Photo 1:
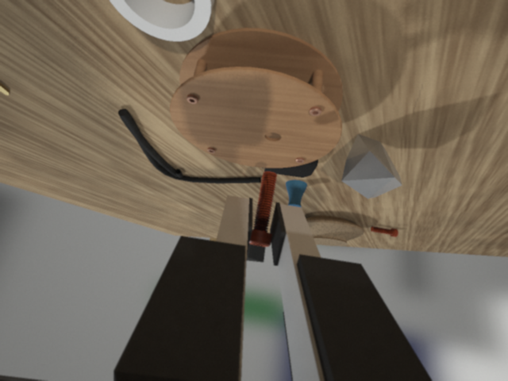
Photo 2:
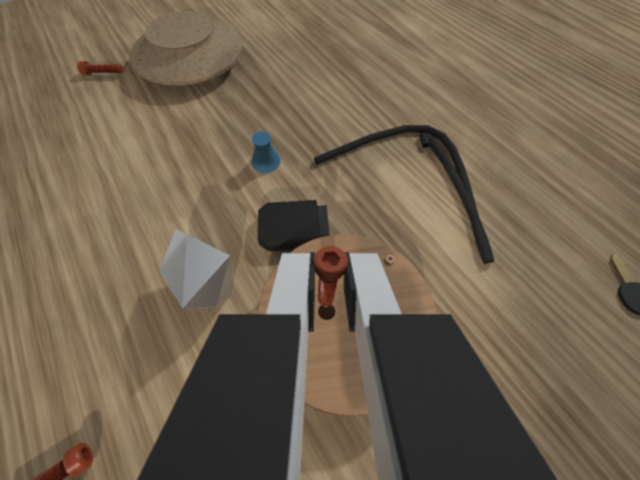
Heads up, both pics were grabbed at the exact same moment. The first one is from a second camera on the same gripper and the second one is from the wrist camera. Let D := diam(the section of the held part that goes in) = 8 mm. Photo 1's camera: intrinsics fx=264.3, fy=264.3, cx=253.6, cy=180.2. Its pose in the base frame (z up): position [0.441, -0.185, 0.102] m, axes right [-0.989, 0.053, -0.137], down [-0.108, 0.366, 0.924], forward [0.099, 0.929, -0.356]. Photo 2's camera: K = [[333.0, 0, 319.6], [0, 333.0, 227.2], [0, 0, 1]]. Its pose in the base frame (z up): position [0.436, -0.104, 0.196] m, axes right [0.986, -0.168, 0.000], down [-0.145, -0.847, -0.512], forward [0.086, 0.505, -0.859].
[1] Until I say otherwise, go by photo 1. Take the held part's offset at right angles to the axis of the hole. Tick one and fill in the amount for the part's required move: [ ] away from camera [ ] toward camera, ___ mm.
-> Away from camera, 1.1 mm
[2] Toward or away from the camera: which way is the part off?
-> Toward the camera
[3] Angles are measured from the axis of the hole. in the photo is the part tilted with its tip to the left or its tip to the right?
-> right
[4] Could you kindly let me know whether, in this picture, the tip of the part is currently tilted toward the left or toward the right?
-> The tip is tilted toward the right.
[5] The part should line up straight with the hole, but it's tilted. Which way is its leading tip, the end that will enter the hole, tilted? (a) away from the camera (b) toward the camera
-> b
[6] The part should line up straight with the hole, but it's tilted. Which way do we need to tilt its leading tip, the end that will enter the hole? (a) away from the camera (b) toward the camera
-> a
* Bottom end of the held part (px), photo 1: [270, 173]
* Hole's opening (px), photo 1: [273, 136]
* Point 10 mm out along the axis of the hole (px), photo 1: [271, 152]
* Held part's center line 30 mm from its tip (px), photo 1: [260, 229]
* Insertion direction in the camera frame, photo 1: [0.14, -0.92, 0.36]
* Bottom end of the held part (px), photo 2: [325, 298]
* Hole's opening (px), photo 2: [326, 311]
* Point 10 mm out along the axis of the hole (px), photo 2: [327, 305]
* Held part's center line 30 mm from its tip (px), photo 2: [329, 268]
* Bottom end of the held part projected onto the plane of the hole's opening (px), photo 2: [325, 313]
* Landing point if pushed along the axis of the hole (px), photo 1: [274, 136]
